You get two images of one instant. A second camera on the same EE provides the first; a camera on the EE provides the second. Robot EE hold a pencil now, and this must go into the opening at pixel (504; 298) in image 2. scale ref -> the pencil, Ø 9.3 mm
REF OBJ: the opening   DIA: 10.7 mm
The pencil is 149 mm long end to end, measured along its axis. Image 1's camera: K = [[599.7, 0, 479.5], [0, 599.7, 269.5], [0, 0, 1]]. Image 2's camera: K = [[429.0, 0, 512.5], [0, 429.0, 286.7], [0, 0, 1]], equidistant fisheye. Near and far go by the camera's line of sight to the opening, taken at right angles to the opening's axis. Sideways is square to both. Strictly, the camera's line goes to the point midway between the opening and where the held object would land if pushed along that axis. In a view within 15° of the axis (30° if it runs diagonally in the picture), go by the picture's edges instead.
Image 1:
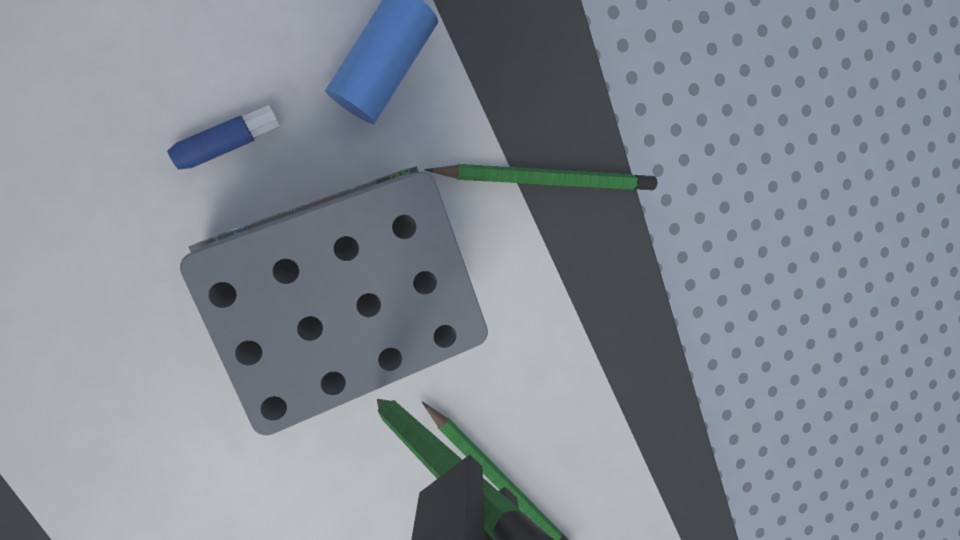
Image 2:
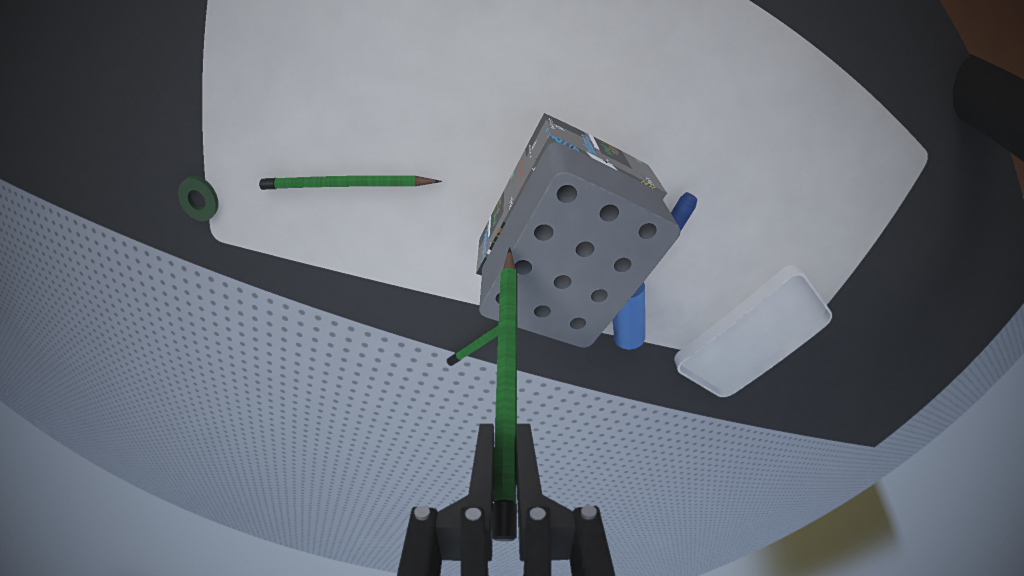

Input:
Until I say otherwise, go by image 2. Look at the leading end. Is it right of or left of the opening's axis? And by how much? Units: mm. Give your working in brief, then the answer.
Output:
Leading end at (509, 248), opening at (504, 298)
Gap along the axis ≈ 3.5 mm
Pushed straight in, it lands at (509, 244)
Its miss has a component of 5.2 px right
Scale that way ≈ 1.72 px/mm
Offset = 5.2 / 1.72 = 3.0 mm
Final answer: right, 3.0 mm
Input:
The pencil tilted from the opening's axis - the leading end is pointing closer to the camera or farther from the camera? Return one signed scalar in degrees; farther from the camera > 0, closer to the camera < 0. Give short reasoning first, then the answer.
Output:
If it were straight, the pencil would be seen about 35° from end-on
It's seen about 44° from end-on
Its tail end leans 44 - 35 = 9° farther from the camera, so its leading end points closer to the camera
Final answer: -9
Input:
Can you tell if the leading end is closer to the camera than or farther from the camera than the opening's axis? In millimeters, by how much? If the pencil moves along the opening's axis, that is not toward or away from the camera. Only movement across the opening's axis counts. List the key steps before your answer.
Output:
Image 2: leading end at (509, 248), opening at (504, 298)
Image 1: leading end at (377, 399), opening at (444, 336)
Let g be the gap along the axis, d the offset away from image 2's camera, and s the offset to the right in image 2
s ≈ 3.0 mm
In image 2 it looks -27.7 mm out along the axis: 0.66 g + 0.75 d - 0.01 s = -27.7
In image 1 it looks -40.2 mm across the axis (right is positive): 1.0 d - 0.04 s = -40.2
Solving: g = 3.6 mm, d = -40.1 mm
Final answer: closer, 40.1 mm
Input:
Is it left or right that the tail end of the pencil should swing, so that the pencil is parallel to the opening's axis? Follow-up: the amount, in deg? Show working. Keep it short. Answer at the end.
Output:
Leading end at (509, 248)
50 mm back along its center line: (508, 321)
If it were straight, that would be at (510, 310)
The difference has a component of 1.8 px left
At about 2.16 px/mm, that's 1.8 / 2.16 = 0.8 mm
Its tail end leans asin(0.8 / 50) = 1° that way, so its leading end points right
Final answer: right, 1°
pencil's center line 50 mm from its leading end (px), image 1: (409, 430)
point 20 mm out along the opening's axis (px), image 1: (455, 347)
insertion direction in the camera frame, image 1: [-0.27, -0.12, 0.96]
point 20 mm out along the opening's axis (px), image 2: (504, 321)
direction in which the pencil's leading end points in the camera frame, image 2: [0.01, -0.75, 0.66]
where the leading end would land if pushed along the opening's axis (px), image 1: (376, 397)
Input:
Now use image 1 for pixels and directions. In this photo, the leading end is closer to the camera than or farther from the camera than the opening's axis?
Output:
farther
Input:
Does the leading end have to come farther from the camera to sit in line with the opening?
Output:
no
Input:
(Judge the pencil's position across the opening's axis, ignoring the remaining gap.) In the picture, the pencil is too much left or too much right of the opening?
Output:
Too much left
